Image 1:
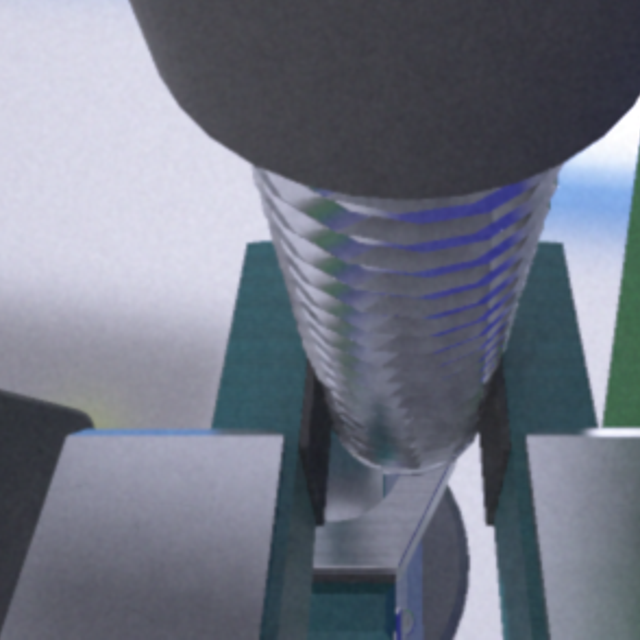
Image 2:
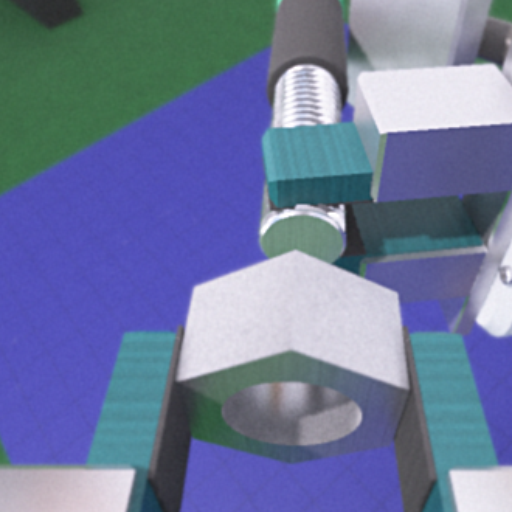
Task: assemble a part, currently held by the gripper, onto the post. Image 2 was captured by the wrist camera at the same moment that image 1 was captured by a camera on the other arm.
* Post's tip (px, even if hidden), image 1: (405, 387)
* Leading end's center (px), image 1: (337, 442)
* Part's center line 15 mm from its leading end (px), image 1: (344, 465)
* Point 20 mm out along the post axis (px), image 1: (405, 432)
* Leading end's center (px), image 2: (295, 322)
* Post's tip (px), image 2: (302, 244)
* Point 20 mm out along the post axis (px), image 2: (299, 318)
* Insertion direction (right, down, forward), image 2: [0.03, -0.73, 0.68]
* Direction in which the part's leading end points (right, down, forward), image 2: [0.03, -0.73, 0.68]
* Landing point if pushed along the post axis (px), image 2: (299, 210)
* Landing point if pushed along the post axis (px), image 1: (320, 382)
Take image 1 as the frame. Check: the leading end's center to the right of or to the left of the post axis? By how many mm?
Left, 9.9 mm
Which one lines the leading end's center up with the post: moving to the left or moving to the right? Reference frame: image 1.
Right
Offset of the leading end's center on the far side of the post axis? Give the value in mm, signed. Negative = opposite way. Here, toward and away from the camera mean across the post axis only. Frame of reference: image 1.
2.4
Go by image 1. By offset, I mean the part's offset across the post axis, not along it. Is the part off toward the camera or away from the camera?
away from the camera
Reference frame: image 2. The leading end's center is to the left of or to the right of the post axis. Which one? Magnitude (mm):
Left, 0.8 mm
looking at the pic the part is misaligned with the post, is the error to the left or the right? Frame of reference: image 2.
to the left
